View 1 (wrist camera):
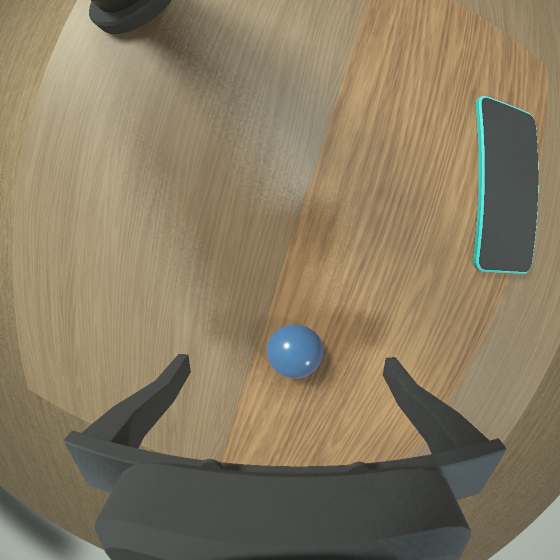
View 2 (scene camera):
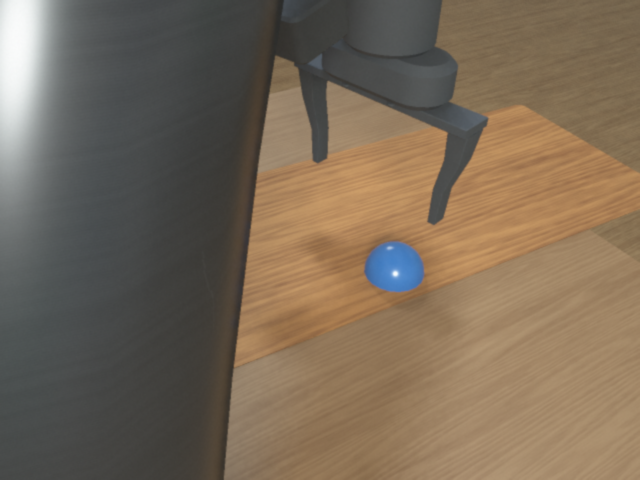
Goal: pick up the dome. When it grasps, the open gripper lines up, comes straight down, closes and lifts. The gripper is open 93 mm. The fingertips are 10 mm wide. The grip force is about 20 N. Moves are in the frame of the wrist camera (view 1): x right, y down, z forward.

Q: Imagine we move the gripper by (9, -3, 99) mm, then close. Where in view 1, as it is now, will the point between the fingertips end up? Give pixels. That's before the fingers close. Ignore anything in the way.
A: (295, 327)

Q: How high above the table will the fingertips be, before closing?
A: 9 mm

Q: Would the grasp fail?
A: Yes.
